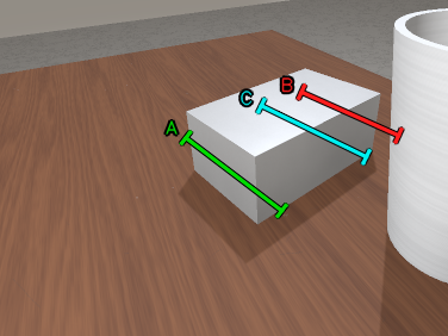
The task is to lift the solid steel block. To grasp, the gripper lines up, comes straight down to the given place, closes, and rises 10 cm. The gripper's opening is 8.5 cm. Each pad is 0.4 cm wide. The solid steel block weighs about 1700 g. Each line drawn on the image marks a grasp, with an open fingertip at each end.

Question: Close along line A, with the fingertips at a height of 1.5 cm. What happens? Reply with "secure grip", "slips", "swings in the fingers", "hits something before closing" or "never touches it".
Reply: swings in the fingers
